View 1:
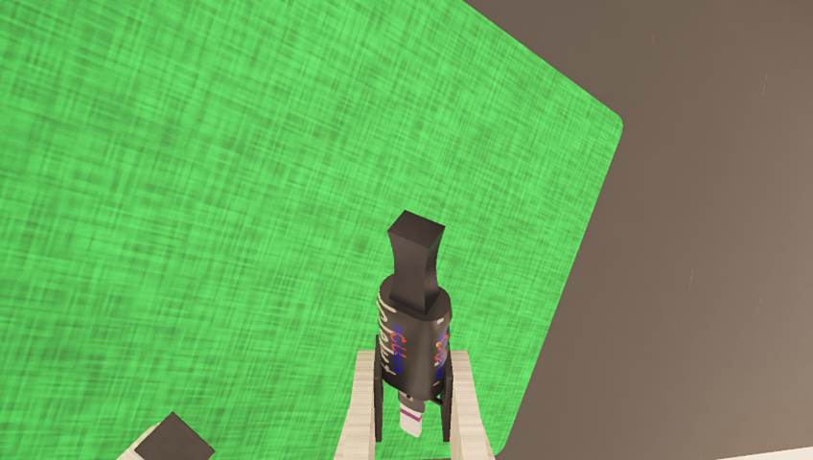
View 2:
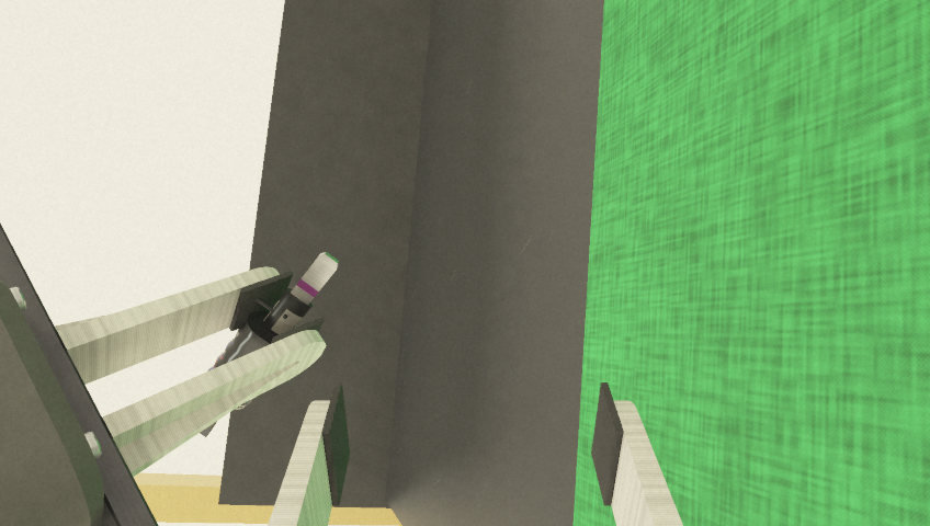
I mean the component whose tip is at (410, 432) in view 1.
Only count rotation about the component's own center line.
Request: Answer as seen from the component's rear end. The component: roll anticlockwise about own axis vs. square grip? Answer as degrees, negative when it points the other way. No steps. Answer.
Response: -30.2
